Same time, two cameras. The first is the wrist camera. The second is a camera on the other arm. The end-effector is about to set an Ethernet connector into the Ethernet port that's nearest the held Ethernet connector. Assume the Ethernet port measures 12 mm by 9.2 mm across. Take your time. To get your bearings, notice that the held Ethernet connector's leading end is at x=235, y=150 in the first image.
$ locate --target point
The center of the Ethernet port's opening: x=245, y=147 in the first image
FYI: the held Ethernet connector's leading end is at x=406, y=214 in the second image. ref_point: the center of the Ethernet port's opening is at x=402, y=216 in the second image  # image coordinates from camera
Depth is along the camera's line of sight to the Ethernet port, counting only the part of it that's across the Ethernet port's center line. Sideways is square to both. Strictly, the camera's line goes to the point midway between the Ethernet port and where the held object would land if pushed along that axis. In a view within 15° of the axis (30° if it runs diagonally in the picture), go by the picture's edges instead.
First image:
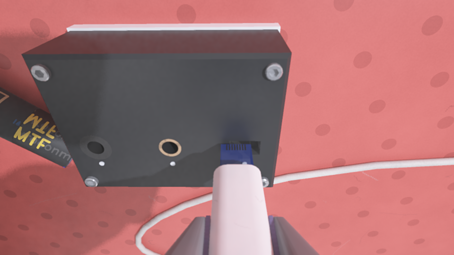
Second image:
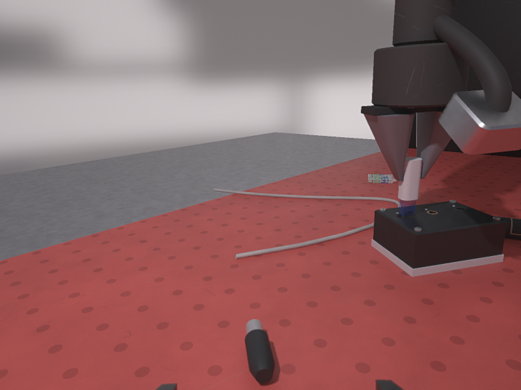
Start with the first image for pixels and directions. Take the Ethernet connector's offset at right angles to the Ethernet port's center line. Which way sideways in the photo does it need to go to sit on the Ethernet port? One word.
right

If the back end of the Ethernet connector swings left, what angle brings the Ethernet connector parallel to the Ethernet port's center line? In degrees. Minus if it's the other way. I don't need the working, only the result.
1

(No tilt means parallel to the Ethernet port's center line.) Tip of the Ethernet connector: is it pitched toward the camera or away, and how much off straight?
Away, 2°

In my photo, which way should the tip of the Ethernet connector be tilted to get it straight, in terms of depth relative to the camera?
Toward the camera
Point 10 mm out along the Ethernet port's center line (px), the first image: x=246, y=165
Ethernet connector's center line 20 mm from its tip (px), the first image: x=237, y=188
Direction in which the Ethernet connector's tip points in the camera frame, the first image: [0.00, -0.55, 0.84]
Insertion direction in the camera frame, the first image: [0.01, -0.57, 0.82]
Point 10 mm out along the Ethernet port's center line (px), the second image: x=403, y=205
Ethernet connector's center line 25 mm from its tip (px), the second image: x=408, y=187
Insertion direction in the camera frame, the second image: [0.04, 0.96, 0.28]
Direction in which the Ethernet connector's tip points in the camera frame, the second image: [0.05, 0.95, 0.31]
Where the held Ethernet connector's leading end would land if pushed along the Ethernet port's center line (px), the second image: x=406, y=215
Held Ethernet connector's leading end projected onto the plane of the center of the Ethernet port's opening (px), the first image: x=235, y=148
